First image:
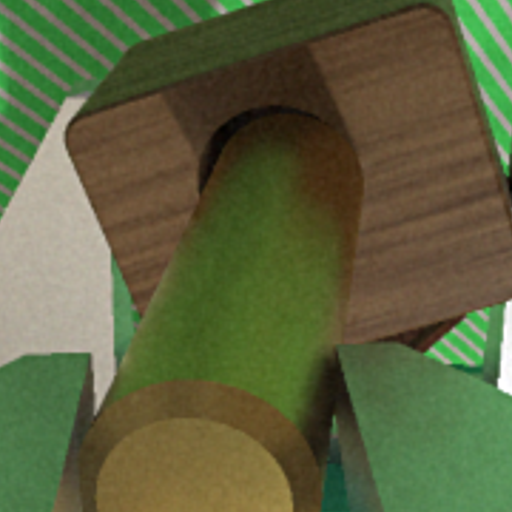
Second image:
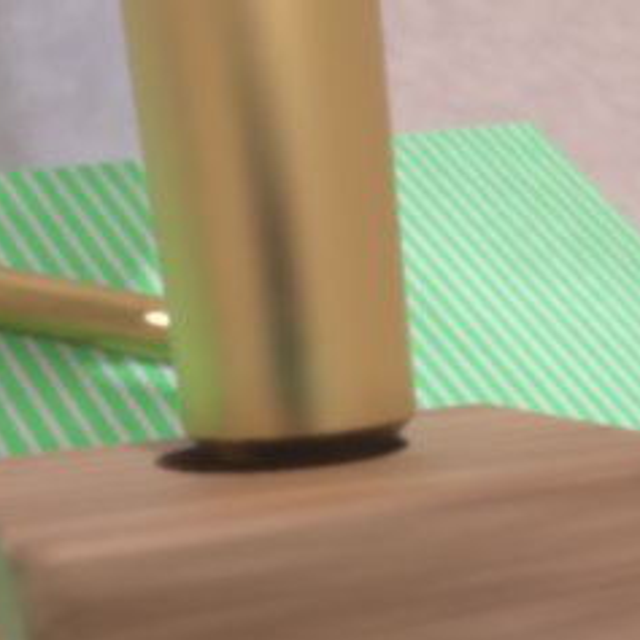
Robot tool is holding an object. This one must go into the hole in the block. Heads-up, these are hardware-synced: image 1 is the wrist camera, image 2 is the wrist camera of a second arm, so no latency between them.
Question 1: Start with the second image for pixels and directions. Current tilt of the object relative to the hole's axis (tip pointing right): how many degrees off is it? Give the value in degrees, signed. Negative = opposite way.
1
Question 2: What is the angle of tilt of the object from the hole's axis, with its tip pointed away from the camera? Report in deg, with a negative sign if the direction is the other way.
0
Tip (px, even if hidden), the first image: (291, 180)
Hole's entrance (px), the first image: (277, 183)
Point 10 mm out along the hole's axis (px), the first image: (270, 211)
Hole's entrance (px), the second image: (283, 451)
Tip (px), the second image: (304, 444)
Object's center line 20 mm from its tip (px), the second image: (272, 177)
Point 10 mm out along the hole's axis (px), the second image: (269, 321)
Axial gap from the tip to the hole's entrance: 0.3 mm
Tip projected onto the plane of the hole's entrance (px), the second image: (305, 448)
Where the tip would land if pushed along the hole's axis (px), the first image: (291, 179)
